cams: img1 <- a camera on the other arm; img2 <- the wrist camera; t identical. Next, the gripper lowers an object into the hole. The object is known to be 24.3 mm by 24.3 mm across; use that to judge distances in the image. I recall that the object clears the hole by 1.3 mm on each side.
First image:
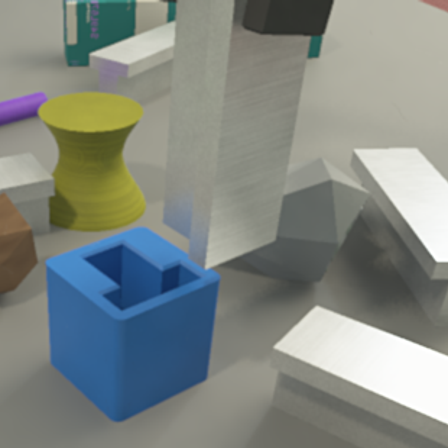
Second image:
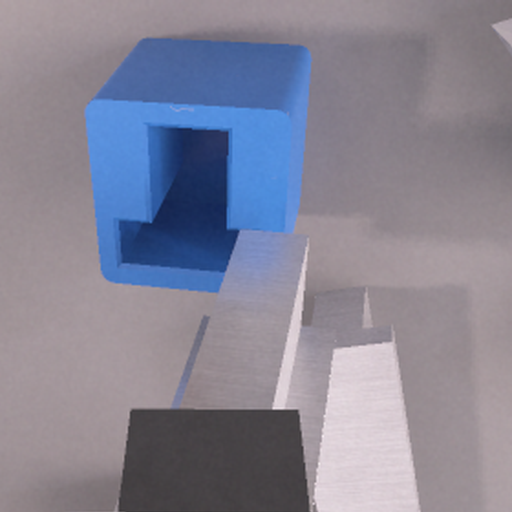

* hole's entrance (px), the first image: [131, 269]
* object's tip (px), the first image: [208, 235]
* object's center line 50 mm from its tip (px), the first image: [230, 32]
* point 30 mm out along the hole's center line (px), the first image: [136, 163]
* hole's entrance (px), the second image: [187, 205]
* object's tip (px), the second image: [270, 295]
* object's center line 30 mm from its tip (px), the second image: [243, 400]
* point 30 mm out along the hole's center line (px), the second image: [148, 292]
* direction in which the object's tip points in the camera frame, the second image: [0.21, -0.66, 0.72]
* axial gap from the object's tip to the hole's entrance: 10 mm
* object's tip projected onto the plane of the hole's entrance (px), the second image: [277, 267]
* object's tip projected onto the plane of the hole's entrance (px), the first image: [205, 267]
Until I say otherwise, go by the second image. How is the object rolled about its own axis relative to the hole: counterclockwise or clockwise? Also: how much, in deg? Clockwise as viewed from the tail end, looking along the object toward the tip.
0°
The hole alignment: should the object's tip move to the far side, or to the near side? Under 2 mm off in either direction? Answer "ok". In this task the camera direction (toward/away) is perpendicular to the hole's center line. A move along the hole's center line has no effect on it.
near side
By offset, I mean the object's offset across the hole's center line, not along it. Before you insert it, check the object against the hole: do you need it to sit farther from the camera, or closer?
Closer
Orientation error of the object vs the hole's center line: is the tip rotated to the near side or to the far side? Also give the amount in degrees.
0°
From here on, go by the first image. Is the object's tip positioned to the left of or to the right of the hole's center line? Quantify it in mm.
right, 20 mm
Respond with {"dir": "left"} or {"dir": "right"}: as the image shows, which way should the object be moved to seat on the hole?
{"dir": "left"}
